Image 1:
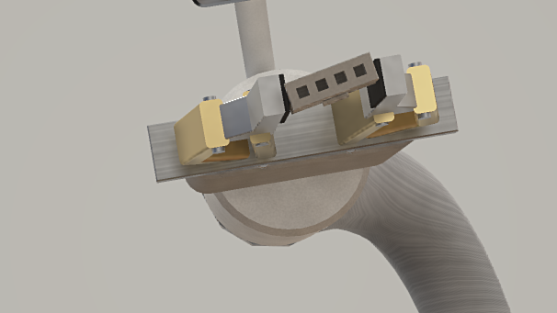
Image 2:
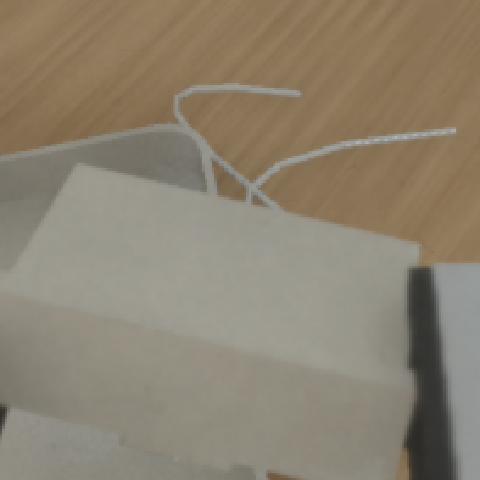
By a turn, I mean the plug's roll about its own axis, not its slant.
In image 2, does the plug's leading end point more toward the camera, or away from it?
Away

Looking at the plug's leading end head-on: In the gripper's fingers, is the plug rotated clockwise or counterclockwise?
Counterclockwise

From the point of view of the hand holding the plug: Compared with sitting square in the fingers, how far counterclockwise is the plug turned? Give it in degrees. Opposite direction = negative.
-11

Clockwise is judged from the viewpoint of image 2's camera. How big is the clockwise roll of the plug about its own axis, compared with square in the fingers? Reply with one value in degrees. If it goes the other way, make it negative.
11
